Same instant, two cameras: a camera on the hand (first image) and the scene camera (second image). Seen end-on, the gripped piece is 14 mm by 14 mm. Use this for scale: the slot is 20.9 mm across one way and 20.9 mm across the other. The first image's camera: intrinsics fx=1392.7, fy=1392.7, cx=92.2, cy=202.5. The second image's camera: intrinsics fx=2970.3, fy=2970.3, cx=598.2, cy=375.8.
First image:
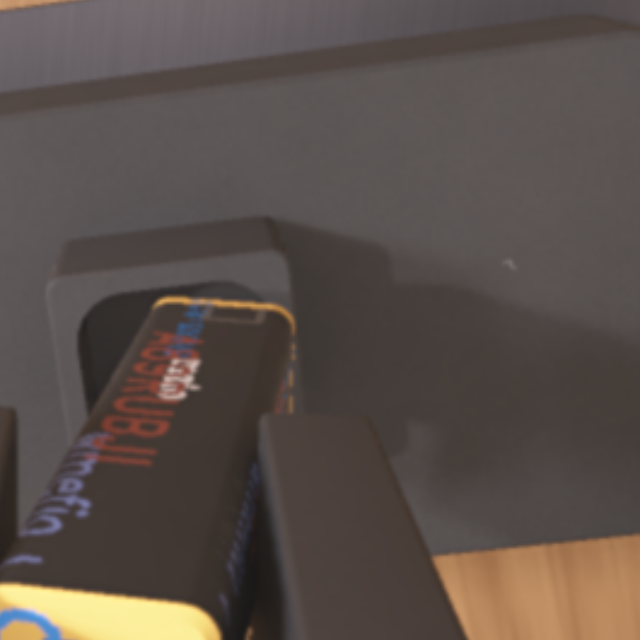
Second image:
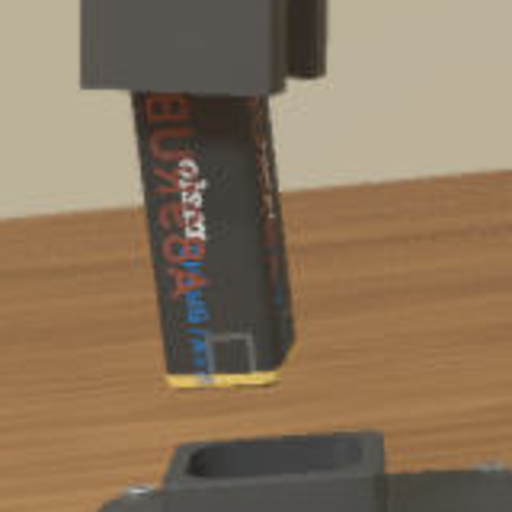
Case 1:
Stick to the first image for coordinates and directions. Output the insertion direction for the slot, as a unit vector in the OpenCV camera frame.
[0.05, -0.22, 0.97]
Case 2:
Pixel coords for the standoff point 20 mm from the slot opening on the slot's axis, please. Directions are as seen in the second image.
(262, 293)
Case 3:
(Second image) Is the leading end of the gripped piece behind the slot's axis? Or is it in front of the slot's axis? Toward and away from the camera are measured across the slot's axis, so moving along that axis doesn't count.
behind
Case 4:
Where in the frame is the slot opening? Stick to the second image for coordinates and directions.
(275, 456)
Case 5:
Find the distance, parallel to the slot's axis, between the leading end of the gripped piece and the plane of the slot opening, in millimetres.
10 mm
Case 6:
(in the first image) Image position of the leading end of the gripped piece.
(220, 368)
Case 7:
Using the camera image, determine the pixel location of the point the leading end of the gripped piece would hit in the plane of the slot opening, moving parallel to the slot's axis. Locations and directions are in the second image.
(240, 451)
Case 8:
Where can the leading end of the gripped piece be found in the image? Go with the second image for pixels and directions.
(234, 371)
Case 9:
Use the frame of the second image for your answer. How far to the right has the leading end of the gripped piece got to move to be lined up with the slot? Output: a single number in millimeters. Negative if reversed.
4
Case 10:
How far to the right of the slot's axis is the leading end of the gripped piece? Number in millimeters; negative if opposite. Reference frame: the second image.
-4
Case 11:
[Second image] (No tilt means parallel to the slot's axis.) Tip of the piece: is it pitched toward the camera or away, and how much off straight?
Away, 8.5°
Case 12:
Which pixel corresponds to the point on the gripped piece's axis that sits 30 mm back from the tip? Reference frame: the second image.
(204, 132)
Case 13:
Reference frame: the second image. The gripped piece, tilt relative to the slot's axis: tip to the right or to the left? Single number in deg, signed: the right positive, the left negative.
2.3
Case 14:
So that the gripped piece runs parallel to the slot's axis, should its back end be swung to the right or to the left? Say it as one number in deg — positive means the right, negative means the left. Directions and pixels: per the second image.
2.3
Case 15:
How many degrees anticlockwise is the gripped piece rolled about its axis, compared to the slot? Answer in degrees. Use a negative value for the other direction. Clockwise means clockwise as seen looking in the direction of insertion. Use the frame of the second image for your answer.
-8.9
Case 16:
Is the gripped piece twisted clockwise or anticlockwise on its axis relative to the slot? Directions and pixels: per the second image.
clockwise
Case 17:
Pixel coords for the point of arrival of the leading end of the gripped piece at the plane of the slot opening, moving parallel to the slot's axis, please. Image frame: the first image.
(217, 336)
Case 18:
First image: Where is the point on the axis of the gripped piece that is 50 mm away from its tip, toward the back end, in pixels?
(128, 617)
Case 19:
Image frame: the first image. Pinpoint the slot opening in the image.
(181, 380)
